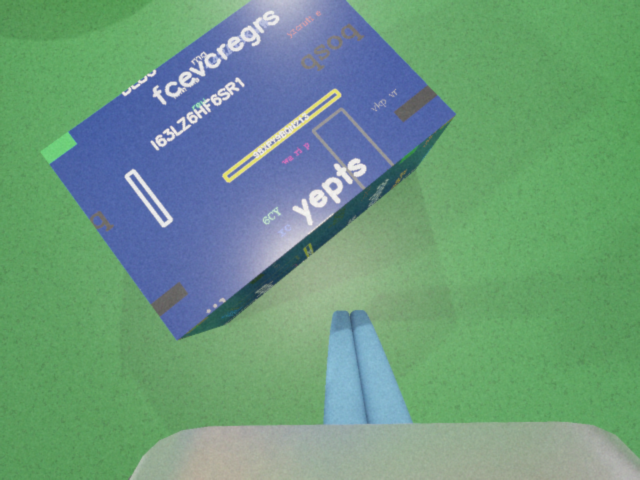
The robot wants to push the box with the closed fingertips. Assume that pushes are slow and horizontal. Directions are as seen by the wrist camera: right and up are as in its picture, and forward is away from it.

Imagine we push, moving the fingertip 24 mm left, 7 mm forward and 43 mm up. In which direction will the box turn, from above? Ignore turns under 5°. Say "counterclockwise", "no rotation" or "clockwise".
no rotation
